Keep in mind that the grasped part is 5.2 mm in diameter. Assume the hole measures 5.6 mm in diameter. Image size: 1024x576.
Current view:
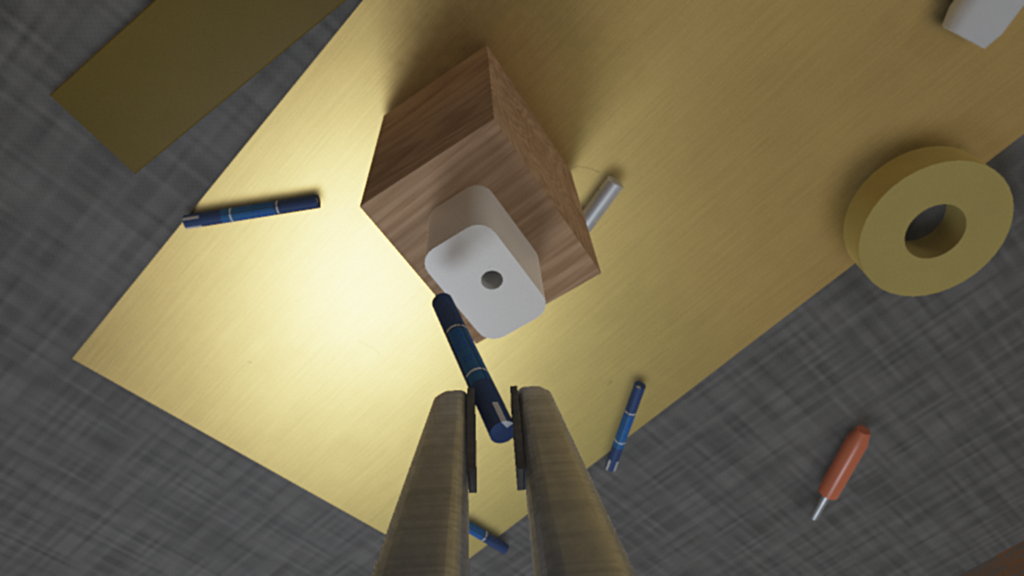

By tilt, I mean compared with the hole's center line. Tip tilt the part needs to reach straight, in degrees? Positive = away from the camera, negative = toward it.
-2°
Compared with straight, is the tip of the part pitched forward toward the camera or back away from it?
The tip is pitched back away from the camera.
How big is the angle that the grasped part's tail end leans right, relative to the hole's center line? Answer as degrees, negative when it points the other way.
15
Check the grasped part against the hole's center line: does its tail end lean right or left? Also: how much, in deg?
15° right
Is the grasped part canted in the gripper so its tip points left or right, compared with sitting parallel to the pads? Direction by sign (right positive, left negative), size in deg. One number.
-15
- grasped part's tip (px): (442, 302)
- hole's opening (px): (491, 280)
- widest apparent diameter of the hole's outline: 22 px
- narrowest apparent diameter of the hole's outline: 19 px
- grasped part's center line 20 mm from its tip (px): (462, 346)
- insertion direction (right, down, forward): [-0.05, -0.53, 0.85]
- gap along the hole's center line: 9.7 mm
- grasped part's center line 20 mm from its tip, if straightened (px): (439, 351)
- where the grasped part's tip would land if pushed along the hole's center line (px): (443, 281)
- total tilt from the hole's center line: 15°
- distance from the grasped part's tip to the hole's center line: 12.3 mm
